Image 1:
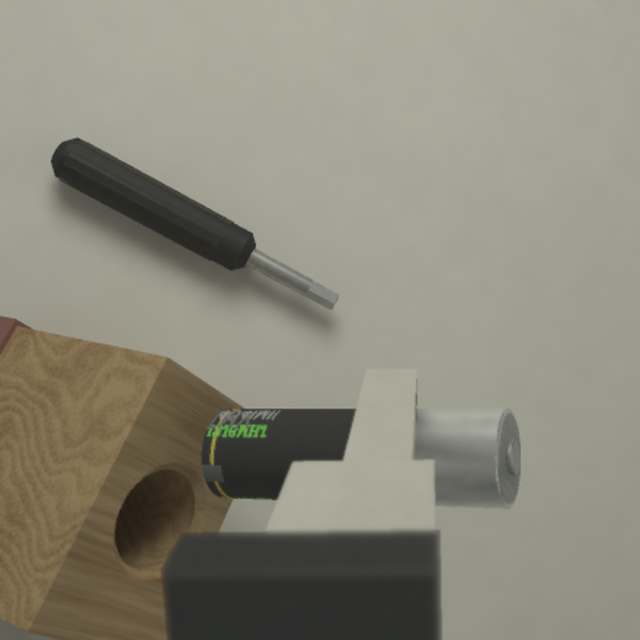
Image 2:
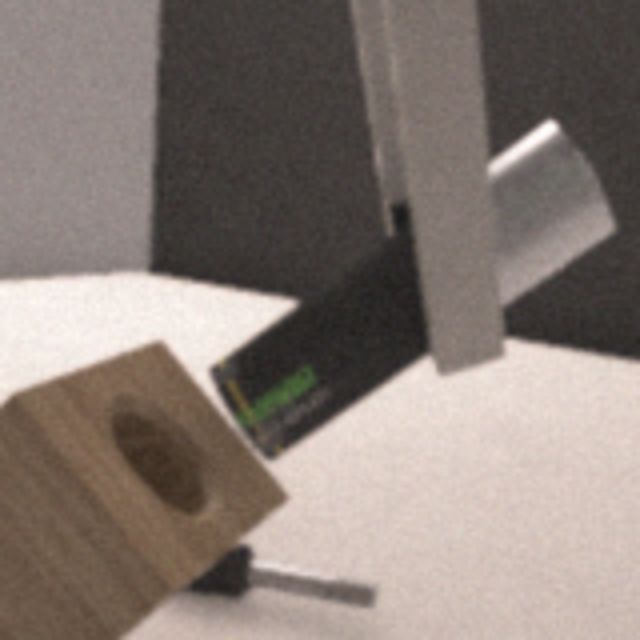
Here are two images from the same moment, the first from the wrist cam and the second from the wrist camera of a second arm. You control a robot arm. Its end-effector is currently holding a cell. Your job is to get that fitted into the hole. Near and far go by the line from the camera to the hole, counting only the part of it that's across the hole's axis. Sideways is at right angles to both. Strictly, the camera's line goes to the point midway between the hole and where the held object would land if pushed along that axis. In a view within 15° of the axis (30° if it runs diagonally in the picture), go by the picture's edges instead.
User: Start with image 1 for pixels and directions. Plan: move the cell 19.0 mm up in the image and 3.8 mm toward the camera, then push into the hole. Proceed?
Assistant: Not yet. That move goes the wrong way. Swing the cell's rear end 13 degrees down in the image and 8 degrees toward the camera, pivoting on its leading end. Move the cell 19.0 mm down in the image and 3.8 mm toward the camera. Then guide it straight in.
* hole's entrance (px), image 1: [162, 521]
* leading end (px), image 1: [226, 453]
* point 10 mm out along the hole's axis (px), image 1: [192, 531]
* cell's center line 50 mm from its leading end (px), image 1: [421, 456]
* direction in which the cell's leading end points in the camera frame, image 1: [-0.94, 0.05, 0.34]
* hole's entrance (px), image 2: [165, 456]
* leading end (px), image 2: [239, 415]
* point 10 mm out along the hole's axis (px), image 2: [204, 420]
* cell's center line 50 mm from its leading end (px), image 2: [477, 249]
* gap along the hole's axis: 7.8 mm
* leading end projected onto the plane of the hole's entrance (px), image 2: [210, 442]
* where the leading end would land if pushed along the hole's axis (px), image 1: [203, 446]
